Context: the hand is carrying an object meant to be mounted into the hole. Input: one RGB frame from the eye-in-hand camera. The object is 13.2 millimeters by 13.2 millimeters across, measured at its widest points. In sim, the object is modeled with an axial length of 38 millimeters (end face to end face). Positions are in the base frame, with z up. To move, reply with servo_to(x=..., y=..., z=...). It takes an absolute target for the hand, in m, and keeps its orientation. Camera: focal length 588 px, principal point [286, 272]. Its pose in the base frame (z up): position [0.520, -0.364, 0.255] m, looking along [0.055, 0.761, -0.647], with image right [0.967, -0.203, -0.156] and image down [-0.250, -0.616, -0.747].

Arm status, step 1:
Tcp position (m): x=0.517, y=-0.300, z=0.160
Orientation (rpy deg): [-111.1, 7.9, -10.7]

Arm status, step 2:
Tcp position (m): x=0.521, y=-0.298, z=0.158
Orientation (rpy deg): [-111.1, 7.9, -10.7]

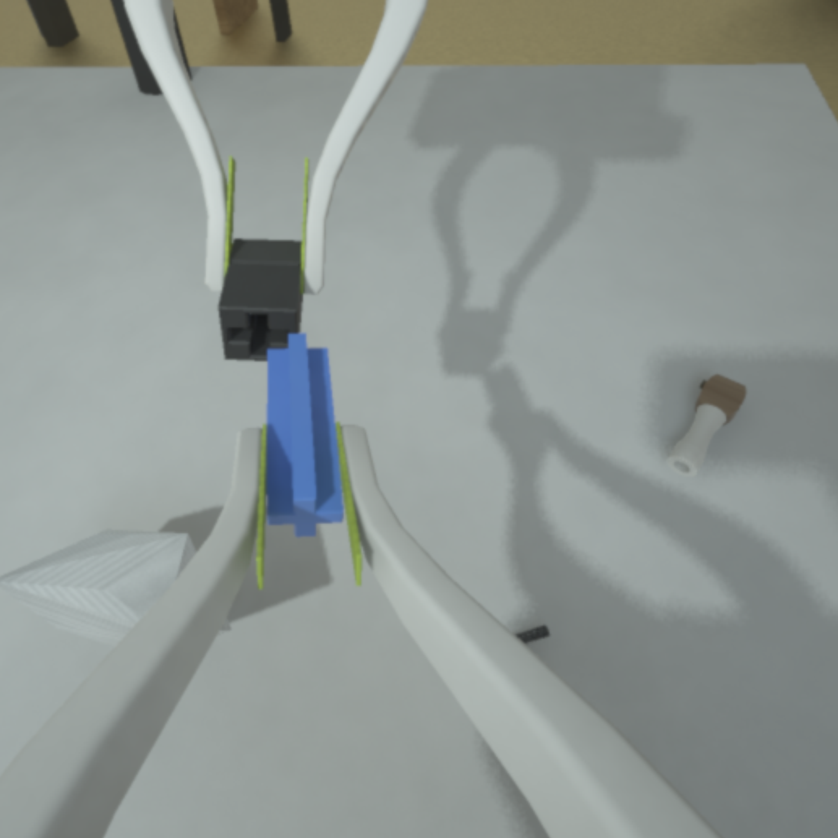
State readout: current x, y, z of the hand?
x=0.521, y=-0.298, z=0.158
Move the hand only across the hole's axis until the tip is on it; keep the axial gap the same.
servo_to(x=0.512, y=-0.295, z=0.159)
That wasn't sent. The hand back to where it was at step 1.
servo_to(x=0.517, y=-0.300, z=0.160)
